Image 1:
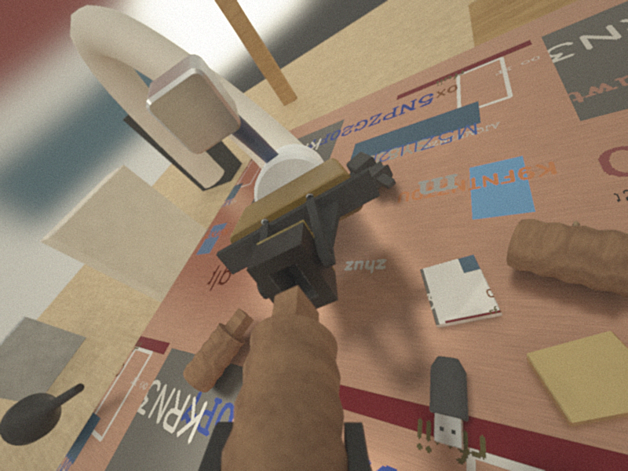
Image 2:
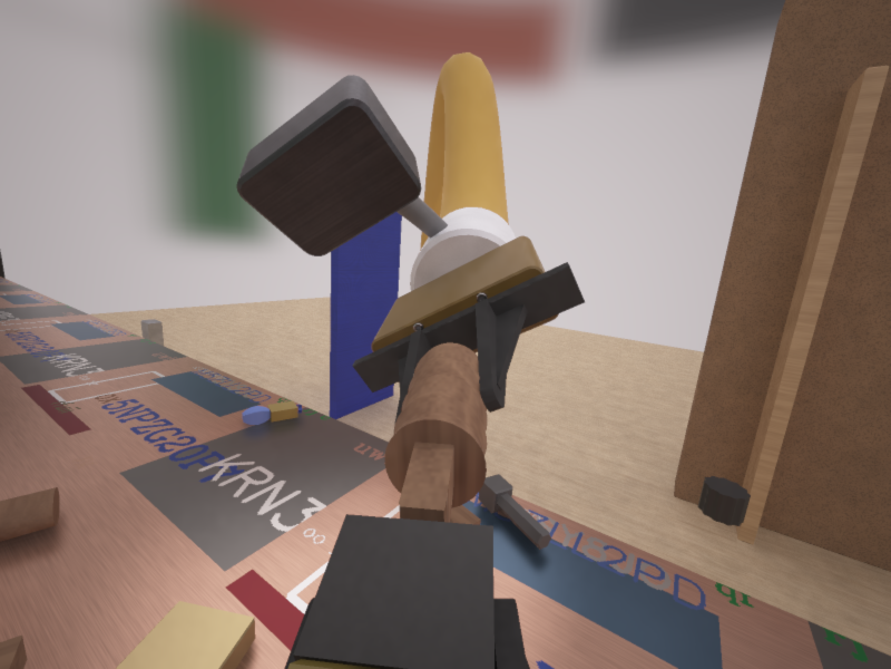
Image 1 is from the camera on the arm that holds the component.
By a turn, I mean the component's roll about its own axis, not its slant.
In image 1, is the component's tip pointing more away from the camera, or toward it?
away
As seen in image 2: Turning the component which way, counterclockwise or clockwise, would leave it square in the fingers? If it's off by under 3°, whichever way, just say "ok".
counterclockwise
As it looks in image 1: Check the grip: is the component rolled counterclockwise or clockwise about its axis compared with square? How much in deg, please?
counterclockwise, 29°
